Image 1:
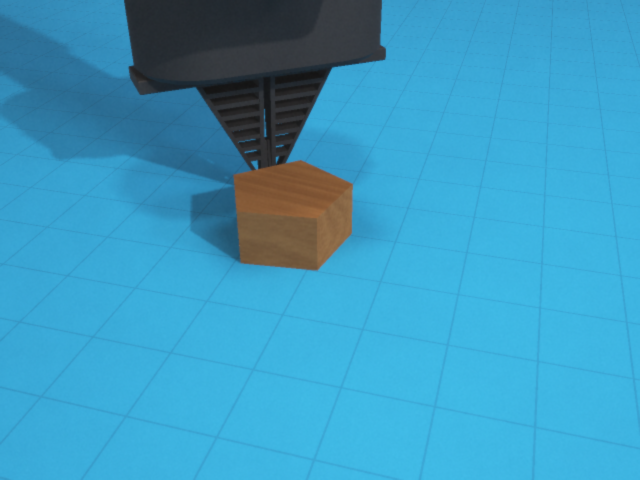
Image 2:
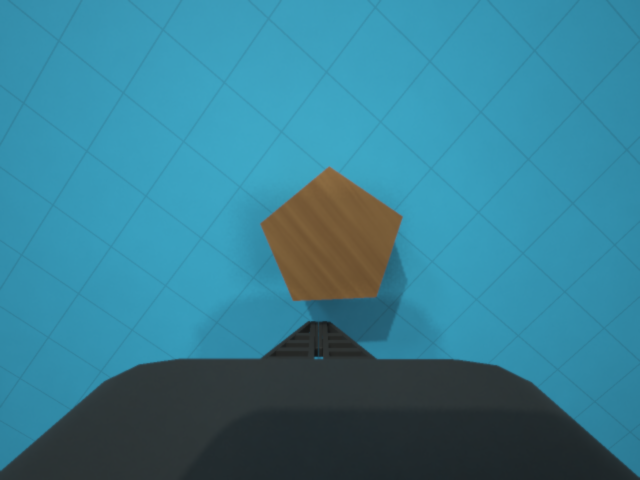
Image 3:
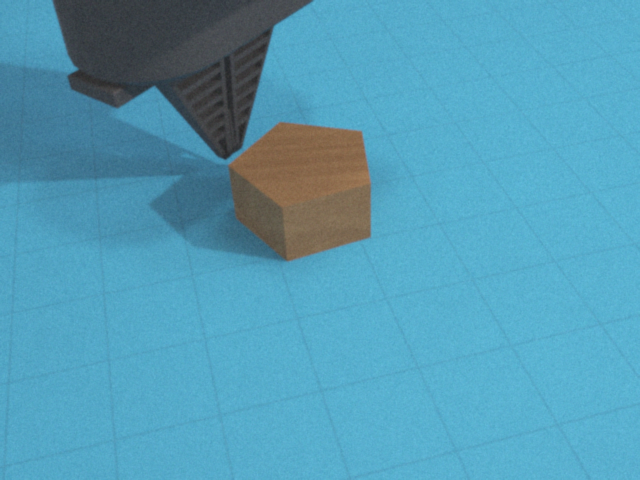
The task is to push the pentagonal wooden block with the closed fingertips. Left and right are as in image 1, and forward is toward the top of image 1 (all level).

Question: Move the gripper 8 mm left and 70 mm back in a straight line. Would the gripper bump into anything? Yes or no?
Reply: Yes
